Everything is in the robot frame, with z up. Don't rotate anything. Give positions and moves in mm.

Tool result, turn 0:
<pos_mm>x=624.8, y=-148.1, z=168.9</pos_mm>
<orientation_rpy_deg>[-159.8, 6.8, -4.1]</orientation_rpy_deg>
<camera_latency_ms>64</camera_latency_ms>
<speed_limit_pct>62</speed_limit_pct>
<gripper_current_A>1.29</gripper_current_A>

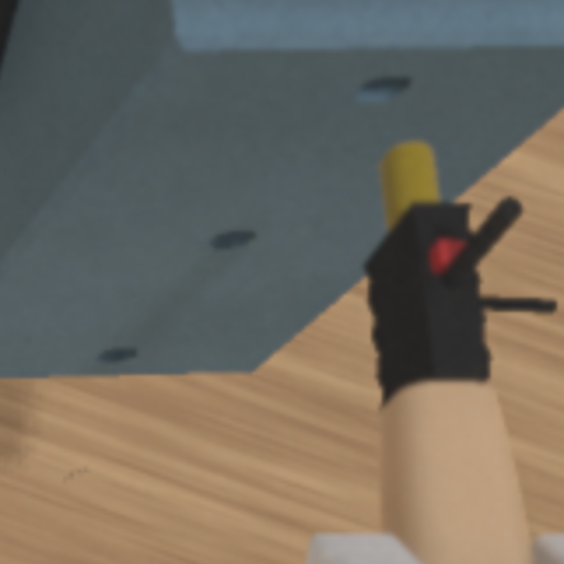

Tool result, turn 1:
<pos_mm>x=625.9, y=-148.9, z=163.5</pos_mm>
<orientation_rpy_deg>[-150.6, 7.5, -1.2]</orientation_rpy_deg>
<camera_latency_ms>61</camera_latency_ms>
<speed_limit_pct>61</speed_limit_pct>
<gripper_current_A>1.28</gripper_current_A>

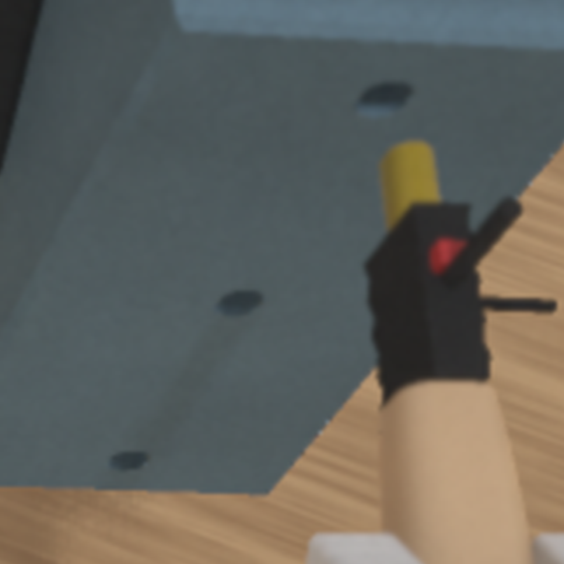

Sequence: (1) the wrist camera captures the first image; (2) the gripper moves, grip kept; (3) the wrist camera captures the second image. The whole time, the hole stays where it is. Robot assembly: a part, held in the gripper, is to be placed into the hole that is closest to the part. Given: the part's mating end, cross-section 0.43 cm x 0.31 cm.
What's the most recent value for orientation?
[-150.6, 7.5, -1.2]
